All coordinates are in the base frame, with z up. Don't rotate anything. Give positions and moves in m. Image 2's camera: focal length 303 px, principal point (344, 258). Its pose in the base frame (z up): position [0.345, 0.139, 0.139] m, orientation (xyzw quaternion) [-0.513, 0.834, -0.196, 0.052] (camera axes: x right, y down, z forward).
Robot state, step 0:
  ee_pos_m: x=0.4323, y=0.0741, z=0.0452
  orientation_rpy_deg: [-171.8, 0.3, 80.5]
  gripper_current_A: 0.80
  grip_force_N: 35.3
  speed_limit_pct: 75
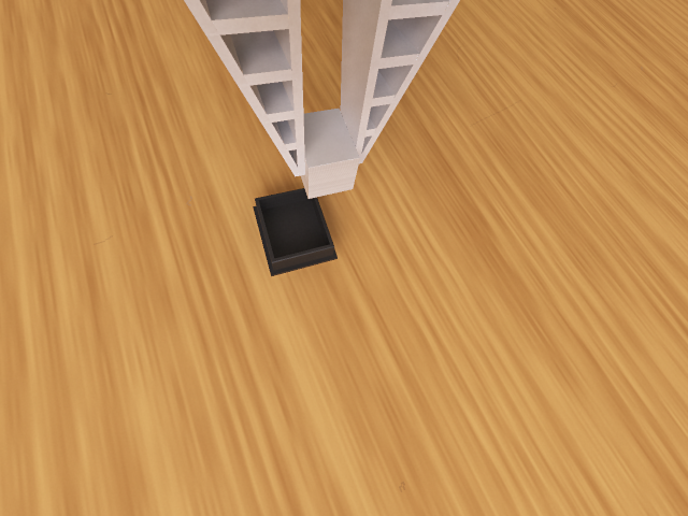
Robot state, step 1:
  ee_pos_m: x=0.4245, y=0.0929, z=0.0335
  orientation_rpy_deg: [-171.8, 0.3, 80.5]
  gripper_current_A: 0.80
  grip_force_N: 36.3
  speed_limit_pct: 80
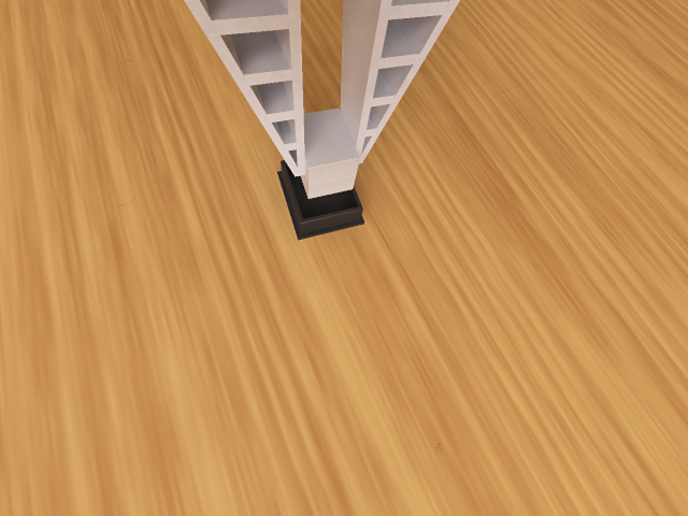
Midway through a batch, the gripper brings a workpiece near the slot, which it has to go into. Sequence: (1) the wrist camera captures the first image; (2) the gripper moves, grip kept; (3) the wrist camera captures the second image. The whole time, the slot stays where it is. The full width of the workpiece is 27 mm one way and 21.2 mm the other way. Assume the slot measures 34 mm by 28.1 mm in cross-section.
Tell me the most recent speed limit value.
80%
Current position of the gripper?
x=0.4245, y=0.0929, z=0.0335
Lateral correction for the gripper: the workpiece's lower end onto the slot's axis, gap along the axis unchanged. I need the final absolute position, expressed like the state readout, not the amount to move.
x=0.4242, y=0.0930, z=0.0335
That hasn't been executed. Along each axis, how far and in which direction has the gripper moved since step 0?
x=-0.0078, y=0.0188, z=-0.0117
